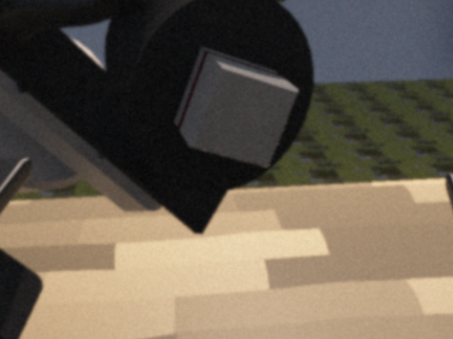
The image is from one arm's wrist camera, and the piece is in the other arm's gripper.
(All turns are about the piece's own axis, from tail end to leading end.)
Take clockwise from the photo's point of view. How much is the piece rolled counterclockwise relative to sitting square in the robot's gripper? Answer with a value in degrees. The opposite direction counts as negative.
27
